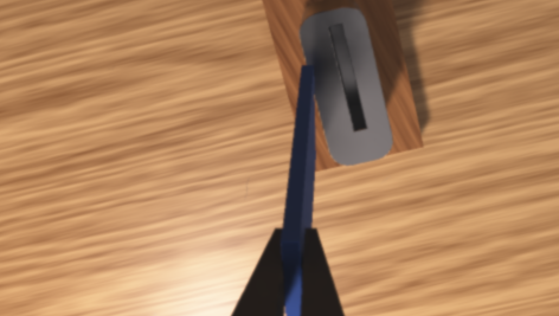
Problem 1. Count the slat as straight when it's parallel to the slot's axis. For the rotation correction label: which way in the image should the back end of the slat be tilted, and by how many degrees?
Right, 3°
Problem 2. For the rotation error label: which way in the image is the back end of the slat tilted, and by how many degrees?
Left, 3°
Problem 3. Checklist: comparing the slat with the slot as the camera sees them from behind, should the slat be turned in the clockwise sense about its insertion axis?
No
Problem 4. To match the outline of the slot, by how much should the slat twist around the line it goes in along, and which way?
Anticlockwise, 13°.
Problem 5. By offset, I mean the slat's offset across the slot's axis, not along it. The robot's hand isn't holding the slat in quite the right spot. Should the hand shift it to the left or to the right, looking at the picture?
It should shift it to the right.
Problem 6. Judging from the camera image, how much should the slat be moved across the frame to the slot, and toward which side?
15.5 mm toward the right
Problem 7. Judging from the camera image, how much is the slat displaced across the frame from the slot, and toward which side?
15.5 mm toward the left
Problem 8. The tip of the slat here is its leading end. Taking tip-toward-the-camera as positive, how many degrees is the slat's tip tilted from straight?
17 degrees
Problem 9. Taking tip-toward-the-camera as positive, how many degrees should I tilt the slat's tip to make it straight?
-17 degrees
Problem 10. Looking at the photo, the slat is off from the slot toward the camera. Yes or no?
No
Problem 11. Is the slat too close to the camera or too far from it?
Too far
